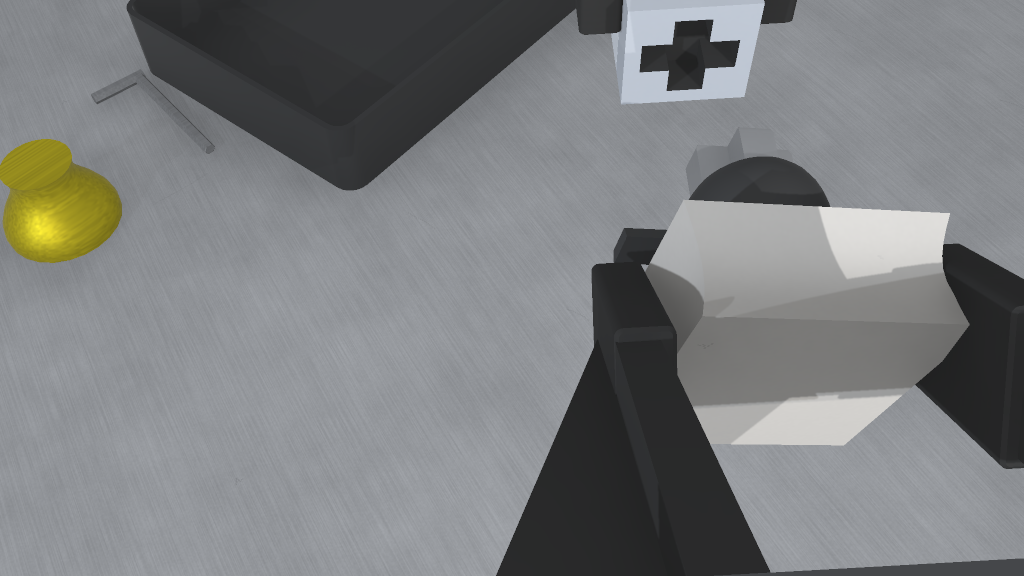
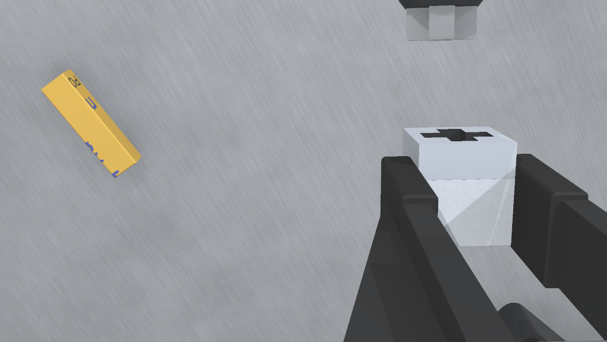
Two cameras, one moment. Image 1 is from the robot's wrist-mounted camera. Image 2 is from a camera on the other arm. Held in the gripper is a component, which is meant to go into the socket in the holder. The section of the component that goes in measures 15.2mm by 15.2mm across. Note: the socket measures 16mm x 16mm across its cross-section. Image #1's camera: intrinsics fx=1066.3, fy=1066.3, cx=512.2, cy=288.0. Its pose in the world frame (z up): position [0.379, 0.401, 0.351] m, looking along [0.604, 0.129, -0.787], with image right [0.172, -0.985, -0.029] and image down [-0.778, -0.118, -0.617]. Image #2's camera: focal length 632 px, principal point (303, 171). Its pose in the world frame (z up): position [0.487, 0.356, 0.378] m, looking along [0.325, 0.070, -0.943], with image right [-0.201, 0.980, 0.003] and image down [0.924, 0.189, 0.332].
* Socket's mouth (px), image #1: (689, 56)
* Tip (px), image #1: (737, 157)
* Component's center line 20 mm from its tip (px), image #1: (759, 268)
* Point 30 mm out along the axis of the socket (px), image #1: (716, 202)
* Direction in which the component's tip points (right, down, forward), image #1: [-0.06, -0.87, 0.49]
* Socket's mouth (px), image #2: (456, 134)
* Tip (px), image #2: (440, 40)
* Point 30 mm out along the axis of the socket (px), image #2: (461, 2)
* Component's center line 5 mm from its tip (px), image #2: (441, 17)
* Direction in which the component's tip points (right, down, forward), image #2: [0.02, 0.98, 0.19]
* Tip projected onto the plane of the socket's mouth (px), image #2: (437, 135)
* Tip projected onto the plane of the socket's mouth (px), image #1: (716, 54)

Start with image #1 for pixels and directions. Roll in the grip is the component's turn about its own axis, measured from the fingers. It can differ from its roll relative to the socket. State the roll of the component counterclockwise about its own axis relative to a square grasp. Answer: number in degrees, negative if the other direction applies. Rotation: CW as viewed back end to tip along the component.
-11

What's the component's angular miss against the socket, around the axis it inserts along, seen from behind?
11 degrees clockwise

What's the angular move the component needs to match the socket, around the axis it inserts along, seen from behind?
11 degrees counterclockwise

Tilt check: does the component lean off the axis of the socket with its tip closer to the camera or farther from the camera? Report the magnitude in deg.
3° closer
